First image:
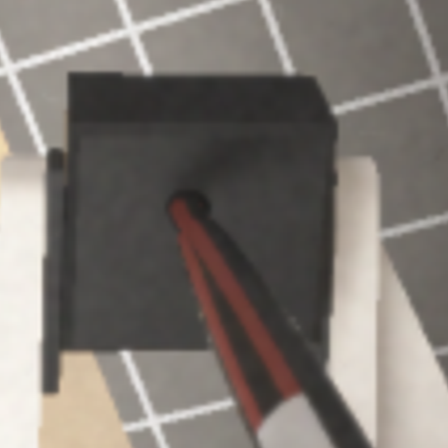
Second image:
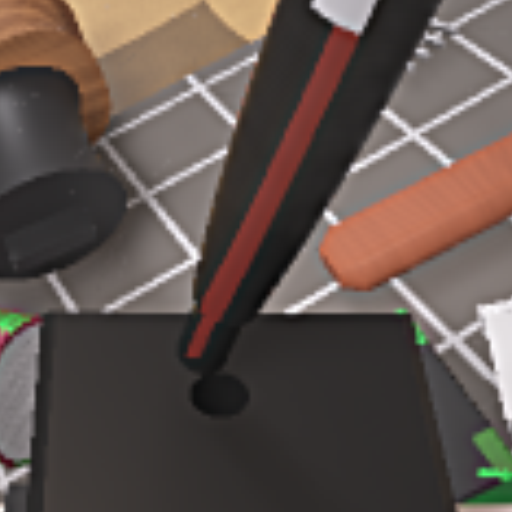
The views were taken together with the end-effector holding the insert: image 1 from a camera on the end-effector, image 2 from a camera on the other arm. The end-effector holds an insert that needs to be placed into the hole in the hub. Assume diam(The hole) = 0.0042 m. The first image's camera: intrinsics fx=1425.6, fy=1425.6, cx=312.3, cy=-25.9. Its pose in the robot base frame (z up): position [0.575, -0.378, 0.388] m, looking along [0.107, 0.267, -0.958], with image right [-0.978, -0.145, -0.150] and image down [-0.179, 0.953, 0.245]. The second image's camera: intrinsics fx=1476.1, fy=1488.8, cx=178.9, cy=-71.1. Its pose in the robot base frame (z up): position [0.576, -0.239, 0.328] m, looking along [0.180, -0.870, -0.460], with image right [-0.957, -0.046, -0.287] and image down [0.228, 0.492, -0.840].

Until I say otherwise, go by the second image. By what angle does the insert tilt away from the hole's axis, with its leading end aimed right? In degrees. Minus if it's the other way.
-14

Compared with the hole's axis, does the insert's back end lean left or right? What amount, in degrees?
right, 14°

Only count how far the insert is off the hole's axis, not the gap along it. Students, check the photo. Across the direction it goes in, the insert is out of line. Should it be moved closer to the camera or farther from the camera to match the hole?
Closer

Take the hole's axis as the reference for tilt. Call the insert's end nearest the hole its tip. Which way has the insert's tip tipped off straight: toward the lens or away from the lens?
Away from the lens, by 8°.

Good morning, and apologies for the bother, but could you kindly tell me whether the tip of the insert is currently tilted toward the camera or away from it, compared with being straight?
Away
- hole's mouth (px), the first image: (191, 208)
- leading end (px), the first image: (181, 203)
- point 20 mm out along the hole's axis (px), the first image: (210, 303)
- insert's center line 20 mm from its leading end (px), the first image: (246, 324)
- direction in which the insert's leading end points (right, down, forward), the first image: [-0.37, -0.42, 0.83]
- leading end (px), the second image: (200, 353)
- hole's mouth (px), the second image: (219, 394)
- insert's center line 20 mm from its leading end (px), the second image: (286, 159)
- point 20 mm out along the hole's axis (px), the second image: (233, 164)
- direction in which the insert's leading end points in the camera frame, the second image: [-0.26, 0.77, 0.59]
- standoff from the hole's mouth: 2.2 mm
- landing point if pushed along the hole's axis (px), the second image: (199, 376)
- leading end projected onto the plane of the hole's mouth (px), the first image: (179, 194)

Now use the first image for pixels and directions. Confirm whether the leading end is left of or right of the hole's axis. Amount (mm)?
left, 0.9 mm

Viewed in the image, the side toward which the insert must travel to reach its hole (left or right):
Right
